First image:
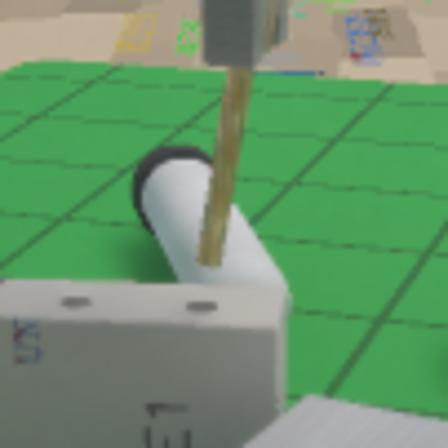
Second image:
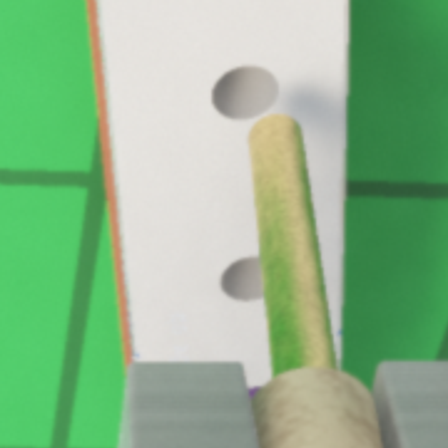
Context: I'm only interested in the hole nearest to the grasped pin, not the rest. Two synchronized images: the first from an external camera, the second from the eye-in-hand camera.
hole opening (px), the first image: (201, 306)
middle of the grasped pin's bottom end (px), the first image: (208, 263)
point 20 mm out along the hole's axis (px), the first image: (200, 208)
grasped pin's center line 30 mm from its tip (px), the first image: (233, 111)
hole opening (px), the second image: (244, 93)
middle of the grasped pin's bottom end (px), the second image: (275, 137)
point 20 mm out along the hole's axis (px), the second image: (272, 226)
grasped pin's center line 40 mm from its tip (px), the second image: (307, 399)
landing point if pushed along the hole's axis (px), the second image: (261, 77)
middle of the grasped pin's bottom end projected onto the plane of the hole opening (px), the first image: (208, 309)
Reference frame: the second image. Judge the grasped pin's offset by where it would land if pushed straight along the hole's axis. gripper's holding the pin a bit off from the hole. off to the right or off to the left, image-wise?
to the right
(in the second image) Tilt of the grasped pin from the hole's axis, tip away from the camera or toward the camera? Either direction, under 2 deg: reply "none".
away
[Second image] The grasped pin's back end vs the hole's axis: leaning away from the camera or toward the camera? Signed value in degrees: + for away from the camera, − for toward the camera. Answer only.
-9.5
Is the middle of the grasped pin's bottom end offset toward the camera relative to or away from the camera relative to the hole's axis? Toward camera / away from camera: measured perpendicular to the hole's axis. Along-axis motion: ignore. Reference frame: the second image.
toward
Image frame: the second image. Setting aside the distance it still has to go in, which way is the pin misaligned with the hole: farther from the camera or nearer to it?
Nearer
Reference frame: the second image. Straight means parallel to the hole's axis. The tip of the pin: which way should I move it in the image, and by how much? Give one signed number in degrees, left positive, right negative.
2.7°
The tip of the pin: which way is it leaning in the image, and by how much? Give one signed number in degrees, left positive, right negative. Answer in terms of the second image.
-2.7°
